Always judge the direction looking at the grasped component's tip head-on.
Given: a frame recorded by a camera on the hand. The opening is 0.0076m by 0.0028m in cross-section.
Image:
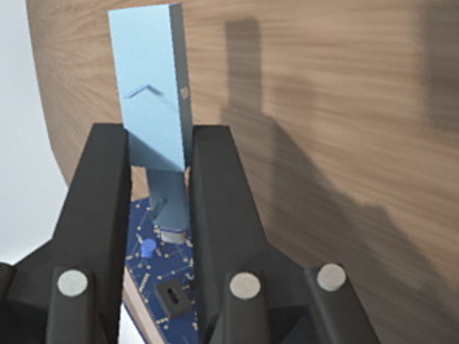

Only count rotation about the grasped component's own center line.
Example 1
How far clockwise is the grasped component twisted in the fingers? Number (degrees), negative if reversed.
-23
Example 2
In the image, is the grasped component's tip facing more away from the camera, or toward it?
Away
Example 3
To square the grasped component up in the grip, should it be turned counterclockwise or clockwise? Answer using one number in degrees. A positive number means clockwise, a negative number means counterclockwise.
23
